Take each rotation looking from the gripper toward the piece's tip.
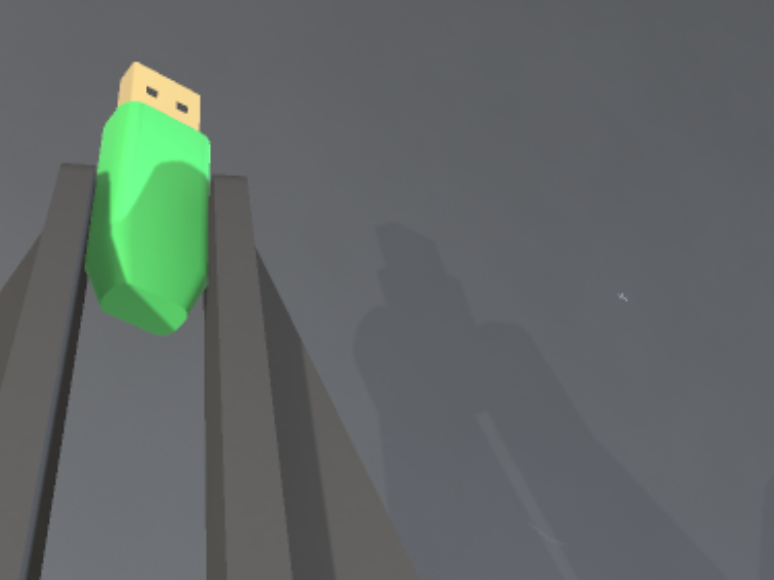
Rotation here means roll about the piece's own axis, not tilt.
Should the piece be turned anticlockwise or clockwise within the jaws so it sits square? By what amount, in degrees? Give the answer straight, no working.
Anticlockwise, 28°
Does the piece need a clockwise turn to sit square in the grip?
No
